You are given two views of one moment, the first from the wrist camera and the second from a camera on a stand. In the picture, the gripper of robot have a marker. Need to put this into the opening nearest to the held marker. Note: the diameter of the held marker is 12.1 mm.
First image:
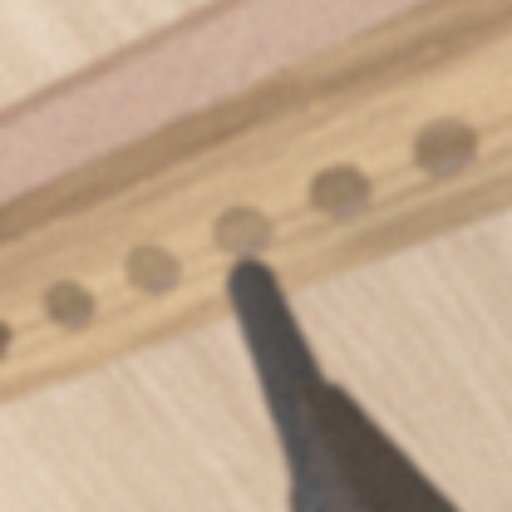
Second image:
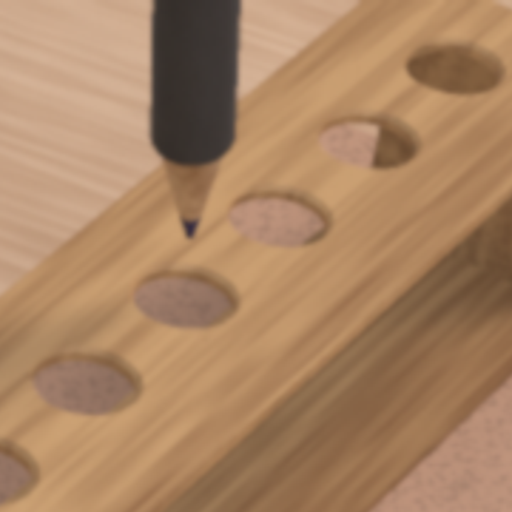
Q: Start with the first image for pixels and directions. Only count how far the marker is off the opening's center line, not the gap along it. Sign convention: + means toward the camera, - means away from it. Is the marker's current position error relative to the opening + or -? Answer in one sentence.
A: The error is -.

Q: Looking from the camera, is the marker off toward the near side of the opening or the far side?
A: Far side

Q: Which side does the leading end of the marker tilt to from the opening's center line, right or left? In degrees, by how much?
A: Left, 11°

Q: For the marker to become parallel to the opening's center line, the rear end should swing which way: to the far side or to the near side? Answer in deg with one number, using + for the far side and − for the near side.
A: 12

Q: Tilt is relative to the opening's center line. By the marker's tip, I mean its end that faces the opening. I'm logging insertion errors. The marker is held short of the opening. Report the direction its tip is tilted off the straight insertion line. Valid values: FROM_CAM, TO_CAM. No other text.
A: FROM_CAM
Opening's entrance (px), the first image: (243, 233)
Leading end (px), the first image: (239, 254)
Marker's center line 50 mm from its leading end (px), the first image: (269, 328)
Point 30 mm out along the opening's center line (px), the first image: (229, 289)
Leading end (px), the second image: (190, 236)
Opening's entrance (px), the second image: (184, 295)
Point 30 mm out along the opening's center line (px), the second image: (216, 120)
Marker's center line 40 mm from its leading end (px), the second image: (195, 41)
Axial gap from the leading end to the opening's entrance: 0.9 cm
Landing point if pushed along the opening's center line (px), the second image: (180, 290)
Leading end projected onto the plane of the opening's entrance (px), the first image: (243, 238)
